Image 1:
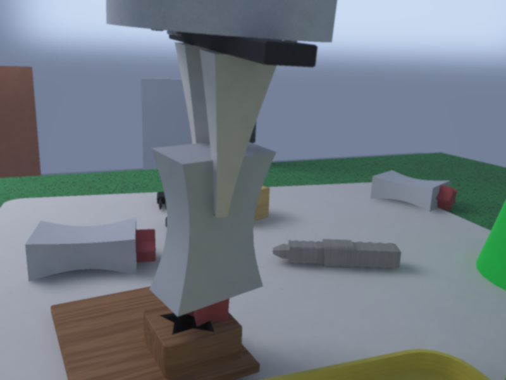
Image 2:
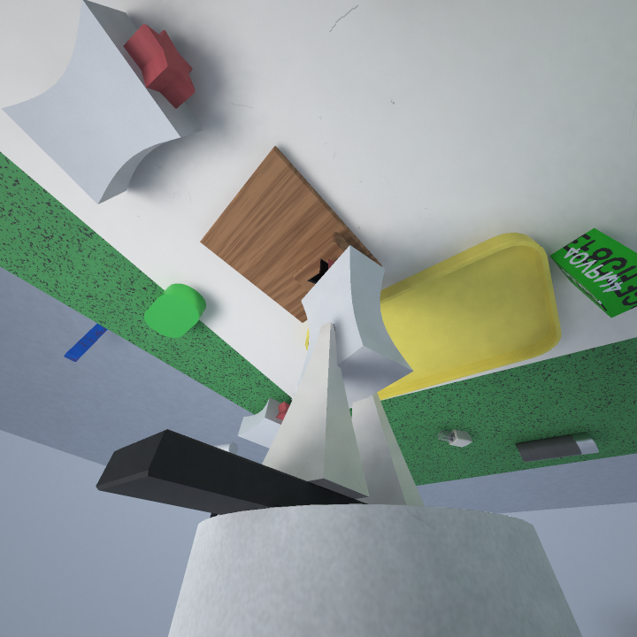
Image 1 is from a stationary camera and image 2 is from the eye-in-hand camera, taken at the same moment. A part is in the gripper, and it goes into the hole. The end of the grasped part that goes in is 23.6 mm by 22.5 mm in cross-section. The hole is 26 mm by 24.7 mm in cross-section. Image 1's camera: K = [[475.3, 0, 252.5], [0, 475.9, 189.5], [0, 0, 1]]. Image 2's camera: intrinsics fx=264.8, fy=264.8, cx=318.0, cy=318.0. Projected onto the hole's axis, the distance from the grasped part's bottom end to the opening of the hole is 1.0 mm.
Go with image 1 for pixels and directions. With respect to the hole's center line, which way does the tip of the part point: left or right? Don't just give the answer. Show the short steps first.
Tip at (206, 312)
50 mm back along its center line: (211, 213)
If it were straight, that would be at (207, 210)
The difference has a component of 4.5 px right
At about 2.3 px/mm, that's 4.5 / 2.3 = 2.0 mm
Its rear end leans asin(2.0 / 50) = 2° that way, so its tip points left
Answer: Left
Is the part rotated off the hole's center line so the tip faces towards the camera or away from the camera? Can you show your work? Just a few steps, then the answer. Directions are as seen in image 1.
If it were straight, the part would be seen about 61° from end-on
It's seen about 56° from end-on
Its rear end leans 61 - 56 = 5° towards the camera, so its tip points away from the camera
Answer: Away
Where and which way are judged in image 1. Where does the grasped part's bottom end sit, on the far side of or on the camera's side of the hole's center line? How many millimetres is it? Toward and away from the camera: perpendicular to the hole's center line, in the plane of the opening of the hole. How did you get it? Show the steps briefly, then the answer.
Image 1: tip at (206, 312), hole at (191, 318)
Image 2: tip at (339, 272), hole at (331, 278)
Let g be the gap along the axis, d the offset away from image 1's camera, and s the offset to the right in image 1
s ≈ 6.7 mm
In image 1 it looks 2.5 mm out along the axis: 0.87 g + 0.5 d - 0.01 s = 2.5
In image 2 it looks -4.3 mm out along the axis: 0.55 g - 0.77 d - 0.34 s = -4.3
Solving: g = 1.0 mm, d = 3.4 mm
Answer: Far side, 3.4 mm
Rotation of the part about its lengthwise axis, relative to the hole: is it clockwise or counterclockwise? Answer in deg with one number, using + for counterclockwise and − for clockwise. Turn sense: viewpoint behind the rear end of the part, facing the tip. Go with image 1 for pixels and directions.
11
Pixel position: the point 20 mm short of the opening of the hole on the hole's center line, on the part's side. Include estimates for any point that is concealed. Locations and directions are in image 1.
(191, 278)
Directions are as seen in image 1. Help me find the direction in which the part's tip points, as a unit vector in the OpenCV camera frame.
[-0.08, 0.94, 0.32]
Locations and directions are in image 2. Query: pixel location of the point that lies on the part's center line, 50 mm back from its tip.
(343, 333)
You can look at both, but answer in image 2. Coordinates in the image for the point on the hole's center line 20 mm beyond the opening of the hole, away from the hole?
(329, 298)
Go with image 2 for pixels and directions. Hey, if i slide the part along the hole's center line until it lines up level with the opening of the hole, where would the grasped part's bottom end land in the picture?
(339, 271)
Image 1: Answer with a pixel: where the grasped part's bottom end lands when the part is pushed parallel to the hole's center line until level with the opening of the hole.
(206, 314)
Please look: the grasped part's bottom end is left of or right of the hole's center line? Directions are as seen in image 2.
Right
